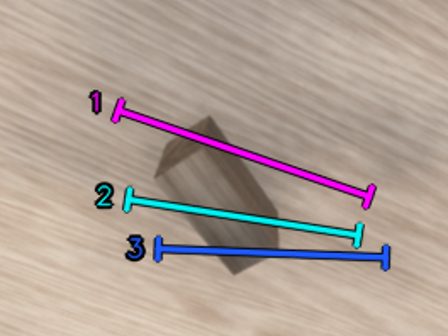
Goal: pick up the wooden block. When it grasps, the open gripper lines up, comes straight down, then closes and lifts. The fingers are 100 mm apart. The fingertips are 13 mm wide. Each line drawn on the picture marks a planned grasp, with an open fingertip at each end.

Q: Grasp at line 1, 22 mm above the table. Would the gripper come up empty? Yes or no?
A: Yes
